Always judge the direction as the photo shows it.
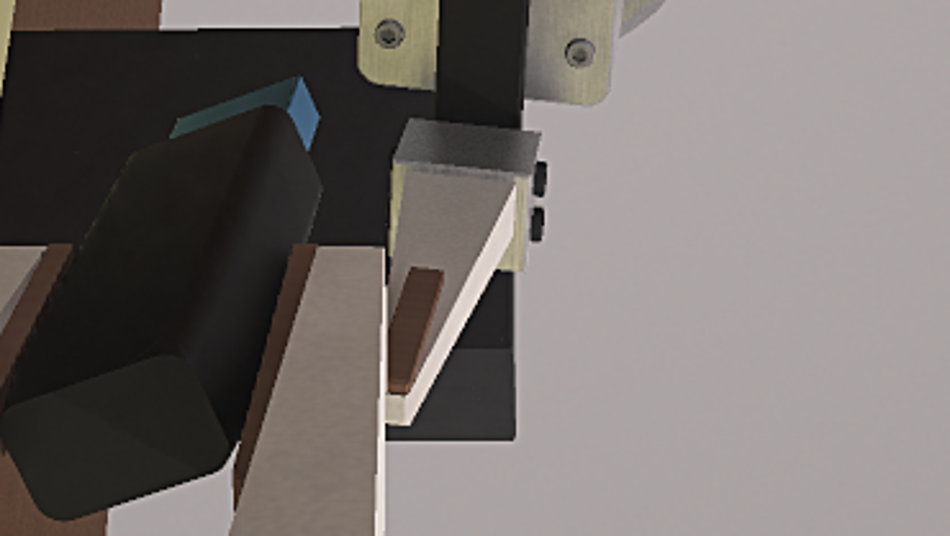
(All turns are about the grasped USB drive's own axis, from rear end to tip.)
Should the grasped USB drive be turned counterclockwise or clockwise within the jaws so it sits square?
Clockwise
